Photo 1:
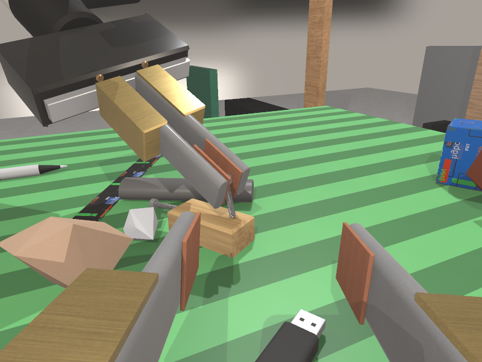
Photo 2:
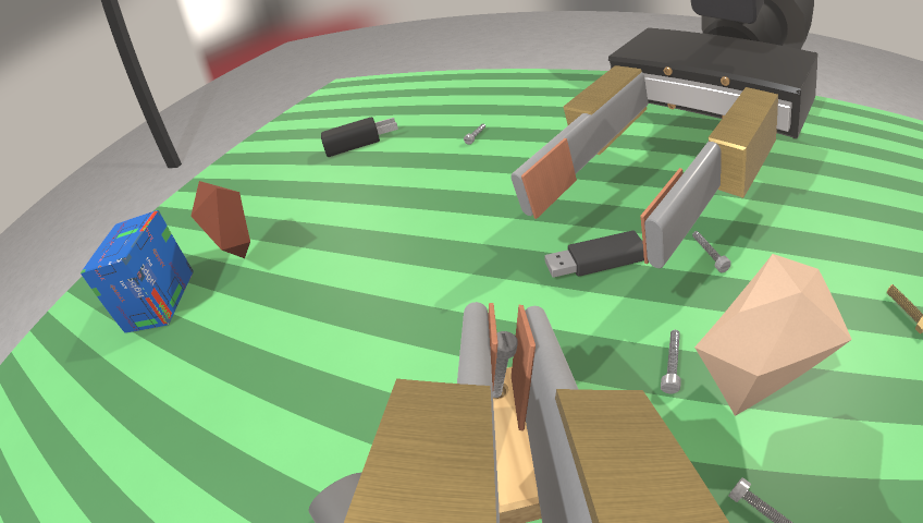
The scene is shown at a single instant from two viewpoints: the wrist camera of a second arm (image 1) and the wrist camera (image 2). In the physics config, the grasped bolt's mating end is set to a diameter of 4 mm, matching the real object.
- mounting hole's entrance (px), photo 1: [233, 217]
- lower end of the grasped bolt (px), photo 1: [232, 215]
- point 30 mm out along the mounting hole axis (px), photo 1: [232, 171]
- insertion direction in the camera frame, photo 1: [0.02, 0.92, 0.38]
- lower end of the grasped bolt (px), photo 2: [495, 393]
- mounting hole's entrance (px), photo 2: [498, 390]
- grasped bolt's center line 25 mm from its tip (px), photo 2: [504, 346]
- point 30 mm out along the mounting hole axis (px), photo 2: [488, 332]
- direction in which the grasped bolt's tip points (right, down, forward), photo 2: [-0.04, 0.76, 0.65]
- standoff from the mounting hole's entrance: 0.5 mm
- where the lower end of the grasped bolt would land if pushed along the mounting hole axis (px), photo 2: [496, 393]
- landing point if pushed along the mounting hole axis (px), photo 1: [232, 216]
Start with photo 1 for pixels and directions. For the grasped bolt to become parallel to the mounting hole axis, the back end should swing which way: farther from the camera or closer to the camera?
farther
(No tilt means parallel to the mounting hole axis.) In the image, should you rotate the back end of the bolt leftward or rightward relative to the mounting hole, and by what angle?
Rightward, 8°
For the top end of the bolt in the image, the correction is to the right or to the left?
right
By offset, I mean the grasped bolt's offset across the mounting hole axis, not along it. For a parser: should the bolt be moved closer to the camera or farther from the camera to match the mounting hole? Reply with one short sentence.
It should be moved closer to the camera.
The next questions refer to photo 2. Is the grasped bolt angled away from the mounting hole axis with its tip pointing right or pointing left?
left
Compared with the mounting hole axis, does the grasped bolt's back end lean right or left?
right
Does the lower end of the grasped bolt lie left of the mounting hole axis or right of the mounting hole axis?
left
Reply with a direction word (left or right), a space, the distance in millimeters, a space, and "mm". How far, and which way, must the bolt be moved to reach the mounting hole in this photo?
right 0.9 mm
